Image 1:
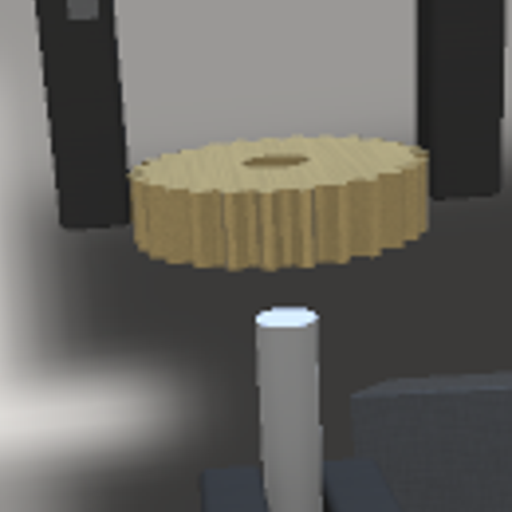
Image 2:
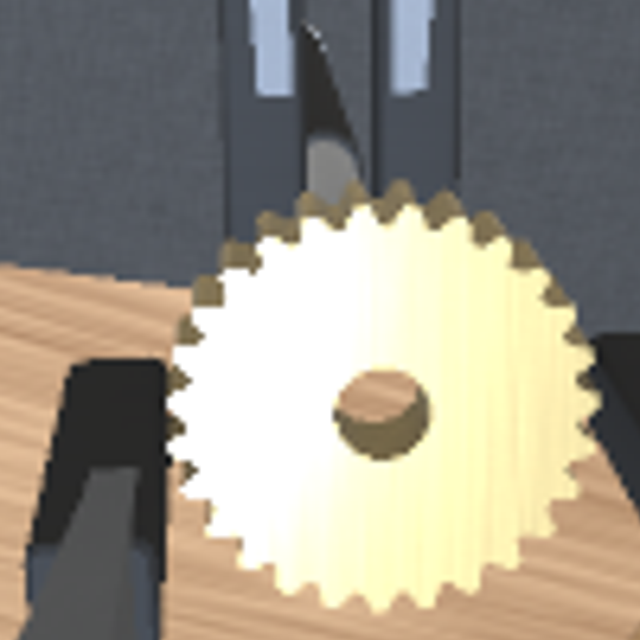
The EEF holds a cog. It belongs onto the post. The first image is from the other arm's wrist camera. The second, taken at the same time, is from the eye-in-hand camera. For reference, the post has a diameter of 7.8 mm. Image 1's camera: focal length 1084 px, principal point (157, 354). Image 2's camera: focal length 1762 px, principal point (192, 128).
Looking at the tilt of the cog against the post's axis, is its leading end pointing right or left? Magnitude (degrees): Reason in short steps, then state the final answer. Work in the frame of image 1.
Leading end at (278, 230)
10 mm back along its center line: (275, 151)
If it were straight, that would be at (275, 151)
The difference has a component of 0.0 px right
At about 8.16 px/mm, that's 0.0 / 8.16 = 0.0 mm
Its tail end leans asin(0.0 / 10) = 0° that way
Final answer: 0°
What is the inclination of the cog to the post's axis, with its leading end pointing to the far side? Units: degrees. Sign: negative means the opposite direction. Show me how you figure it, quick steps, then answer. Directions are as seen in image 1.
If it were straight, the cog would be seen about 76° from end-on
It's seen about 76° from end-on
Its tail end leans 76 - 76 = 0°
Final answer: 0
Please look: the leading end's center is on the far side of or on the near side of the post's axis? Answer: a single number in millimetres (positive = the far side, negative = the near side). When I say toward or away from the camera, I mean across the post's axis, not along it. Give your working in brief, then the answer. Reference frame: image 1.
Image 1: leading end at (278, 230), post at (285, 317)
Image 2: leading end at (373, 377), post at (360, 312)
Let g be the gap along the axis, d the offset away from image 1's camera, and s the offset to the right in image 1
s ≈ -0.5 mm
In image 1 it looks 11.1 mm out along the axis: 0.95 g + 0.32 d = 11.1
In image 2 it looks 5.9 mm out along the axis: 0.32 g + 0.9 d - 0.29 s = 5.9
Solving: g = 10.8 mm, d = 2.5 mm
Final answer: 2.5
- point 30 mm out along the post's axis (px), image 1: (275, 77)
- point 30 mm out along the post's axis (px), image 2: (392, 433)
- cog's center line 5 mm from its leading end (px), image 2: (378, 398)
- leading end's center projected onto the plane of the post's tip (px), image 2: (363, 337)
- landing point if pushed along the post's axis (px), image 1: (282, 311)
